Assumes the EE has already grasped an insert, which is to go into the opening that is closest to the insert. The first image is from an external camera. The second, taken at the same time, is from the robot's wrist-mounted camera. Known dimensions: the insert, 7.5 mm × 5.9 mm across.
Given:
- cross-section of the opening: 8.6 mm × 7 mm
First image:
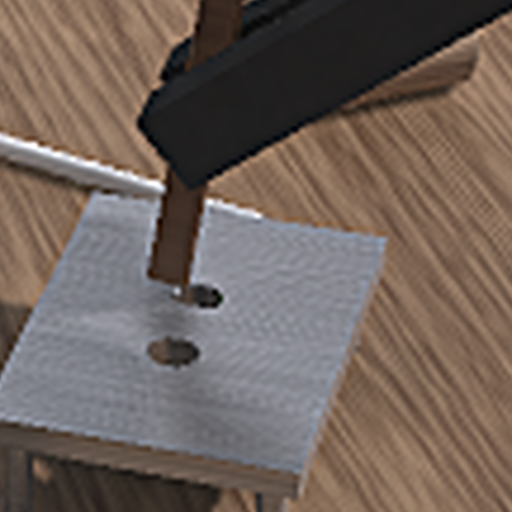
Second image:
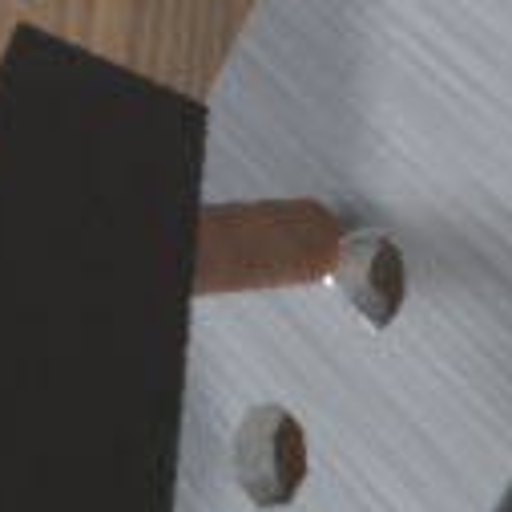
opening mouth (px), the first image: x=197, y=297
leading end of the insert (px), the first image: x=167, y=279
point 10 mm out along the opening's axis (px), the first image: x=199, y=249
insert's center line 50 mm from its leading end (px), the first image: x=215, y=37
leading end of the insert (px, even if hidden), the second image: x=310, y=241
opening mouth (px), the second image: x=365, y=280
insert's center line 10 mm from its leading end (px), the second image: x=238, y=247
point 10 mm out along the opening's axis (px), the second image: x=286, y=279
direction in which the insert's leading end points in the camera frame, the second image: [0.60, 0.06, 0.79]
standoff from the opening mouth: 2.6 mm
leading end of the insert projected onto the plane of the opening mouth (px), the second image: x=329, y=241
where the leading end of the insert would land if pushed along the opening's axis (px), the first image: x=167, y=292

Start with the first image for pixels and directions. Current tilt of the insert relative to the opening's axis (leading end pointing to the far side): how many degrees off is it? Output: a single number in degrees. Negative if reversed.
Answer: 1

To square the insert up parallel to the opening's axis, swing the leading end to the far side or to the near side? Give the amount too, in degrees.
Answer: near side, 1°

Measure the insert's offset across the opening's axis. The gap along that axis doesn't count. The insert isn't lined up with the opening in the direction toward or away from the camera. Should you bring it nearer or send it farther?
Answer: Nearer

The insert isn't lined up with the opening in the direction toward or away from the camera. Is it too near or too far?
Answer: Too far

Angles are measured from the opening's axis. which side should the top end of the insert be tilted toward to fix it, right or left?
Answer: left
